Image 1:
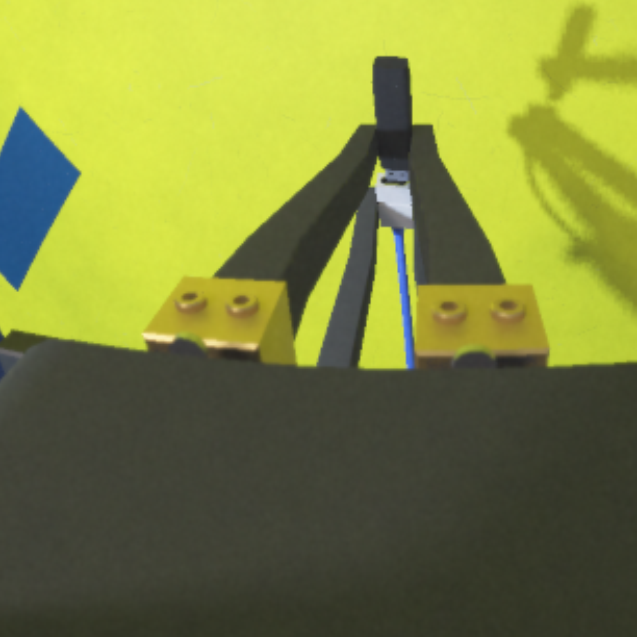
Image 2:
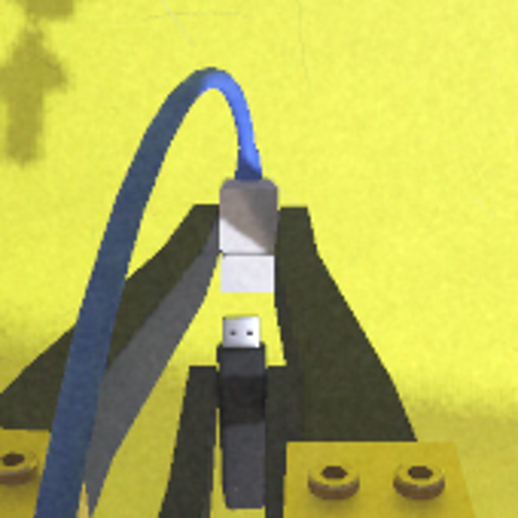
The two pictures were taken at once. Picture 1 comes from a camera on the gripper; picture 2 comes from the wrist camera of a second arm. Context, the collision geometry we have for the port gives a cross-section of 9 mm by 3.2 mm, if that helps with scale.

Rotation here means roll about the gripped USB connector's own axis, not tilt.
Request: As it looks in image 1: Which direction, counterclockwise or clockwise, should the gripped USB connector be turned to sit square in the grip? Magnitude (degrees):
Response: Counterclockwise, 6°
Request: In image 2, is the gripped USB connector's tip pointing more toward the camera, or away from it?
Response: Toward
